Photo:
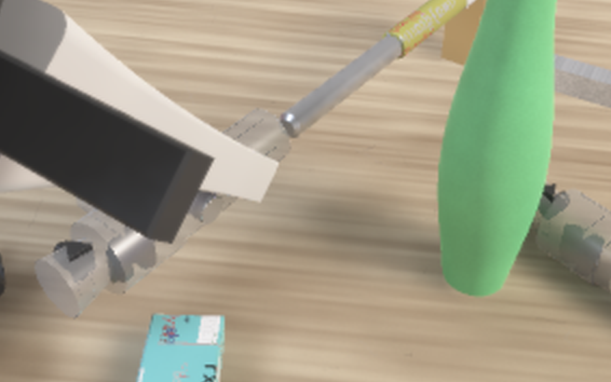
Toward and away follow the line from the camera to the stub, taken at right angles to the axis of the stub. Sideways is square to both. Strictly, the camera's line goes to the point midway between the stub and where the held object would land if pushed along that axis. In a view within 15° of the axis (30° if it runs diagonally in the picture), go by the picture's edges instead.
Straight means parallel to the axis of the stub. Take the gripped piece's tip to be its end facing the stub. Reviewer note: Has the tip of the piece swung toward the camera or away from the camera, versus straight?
The tip has swung 6° toward the camera.
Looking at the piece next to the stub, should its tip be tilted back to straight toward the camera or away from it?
Its tip should be tilted back away from the camera.
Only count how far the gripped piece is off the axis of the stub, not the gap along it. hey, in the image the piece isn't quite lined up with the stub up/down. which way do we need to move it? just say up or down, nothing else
down
